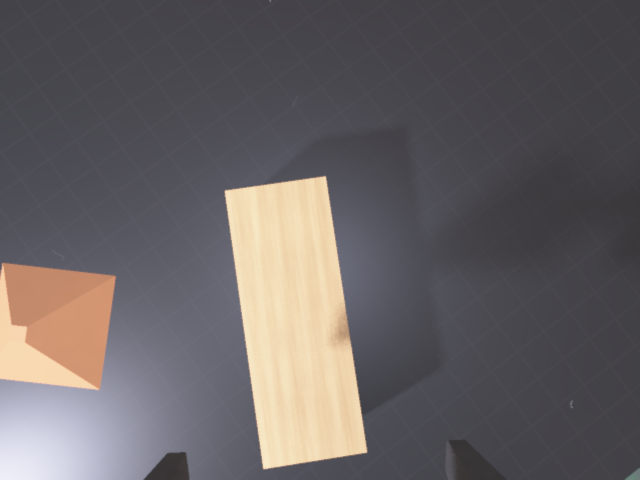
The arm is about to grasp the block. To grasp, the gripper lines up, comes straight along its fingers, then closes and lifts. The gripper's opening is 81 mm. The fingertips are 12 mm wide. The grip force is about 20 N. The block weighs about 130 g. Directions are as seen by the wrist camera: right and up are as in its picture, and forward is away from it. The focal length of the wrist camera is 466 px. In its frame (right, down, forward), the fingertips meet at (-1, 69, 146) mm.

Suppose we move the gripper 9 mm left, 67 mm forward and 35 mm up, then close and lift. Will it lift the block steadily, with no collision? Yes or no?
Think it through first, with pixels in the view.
Open fingertips: (208, 317) and (386, 311)
Their height above the table: 29 mm
Way in: clear.
The fingers overlap it by 17 mm from their tips.
Width at the pads: 45 mm
Once gripped, the pads press on it about 5° from head-on.
Weight: about 130 g
Center of mass: (296, 314)
The pads can hold that.
Answer: Yes

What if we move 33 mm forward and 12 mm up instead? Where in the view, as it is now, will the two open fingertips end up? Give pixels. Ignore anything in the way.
(212, 393) and (423, 384)

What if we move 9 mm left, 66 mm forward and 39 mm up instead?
(210, 308) and (387, 301)

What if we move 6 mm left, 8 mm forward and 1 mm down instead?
(177, 459) and (422, 448)

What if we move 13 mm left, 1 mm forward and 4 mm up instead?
(146, 451) and (403, 440)

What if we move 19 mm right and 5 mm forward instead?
(251, 459) and (500, 447)

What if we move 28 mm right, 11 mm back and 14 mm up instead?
(272, 434) and (550, 422)
